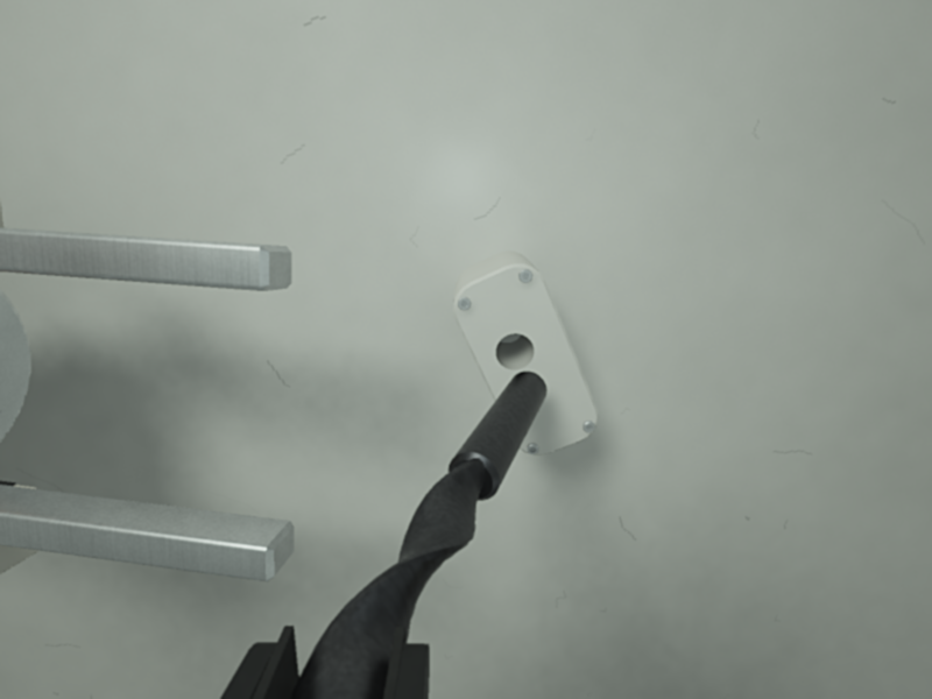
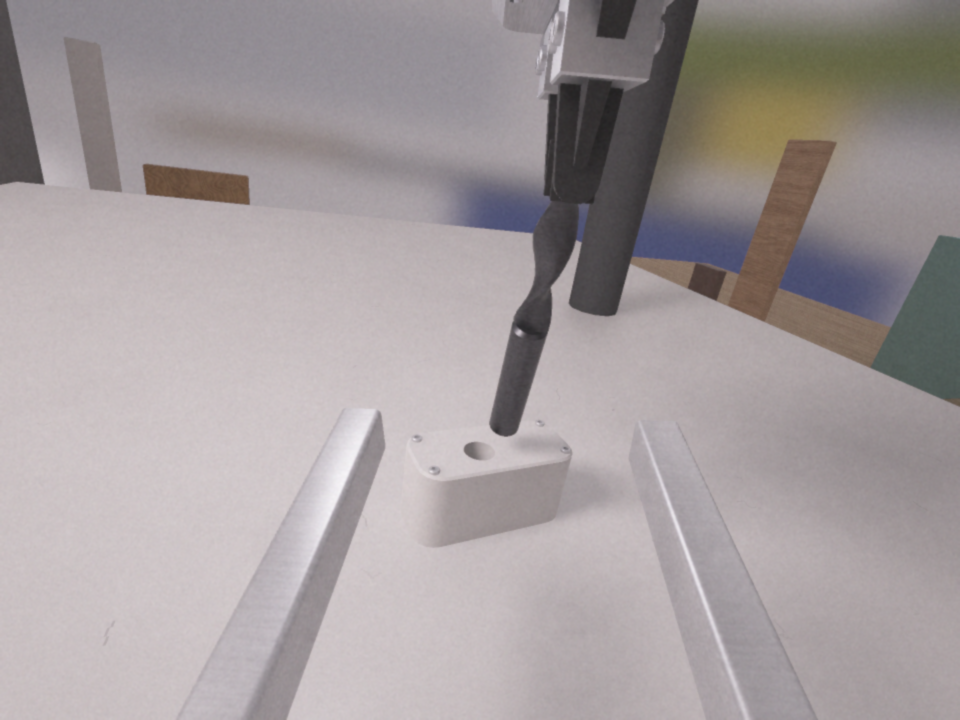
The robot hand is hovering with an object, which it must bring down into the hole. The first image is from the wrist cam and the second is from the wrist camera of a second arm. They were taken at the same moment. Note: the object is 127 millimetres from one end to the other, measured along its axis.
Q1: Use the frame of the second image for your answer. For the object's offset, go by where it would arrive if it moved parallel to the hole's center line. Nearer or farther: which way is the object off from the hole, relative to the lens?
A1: Farther
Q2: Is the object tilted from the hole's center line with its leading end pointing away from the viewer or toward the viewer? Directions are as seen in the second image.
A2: Away
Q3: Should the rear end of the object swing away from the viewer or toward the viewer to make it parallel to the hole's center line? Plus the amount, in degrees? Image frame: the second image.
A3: Away, 20.6°
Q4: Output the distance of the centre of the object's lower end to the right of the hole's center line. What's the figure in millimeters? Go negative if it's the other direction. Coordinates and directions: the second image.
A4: +8.3
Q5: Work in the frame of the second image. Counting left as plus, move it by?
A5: 8.3 mm
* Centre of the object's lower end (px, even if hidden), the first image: (529, 387)
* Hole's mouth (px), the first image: (514, 351)
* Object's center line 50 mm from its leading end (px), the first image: (481, 463)
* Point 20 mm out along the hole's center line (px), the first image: (521, 372)
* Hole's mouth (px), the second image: (479, 450)
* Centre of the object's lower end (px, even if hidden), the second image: (503, 426)
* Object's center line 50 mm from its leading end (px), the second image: (526, 340)
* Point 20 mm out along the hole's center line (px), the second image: (486, 410)
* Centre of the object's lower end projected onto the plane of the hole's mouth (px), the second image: (499, 448)
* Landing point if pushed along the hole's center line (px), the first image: (525, 375)
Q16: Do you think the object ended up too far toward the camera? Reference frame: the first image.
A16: No
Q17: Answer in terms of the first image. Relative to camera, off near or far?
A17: Far
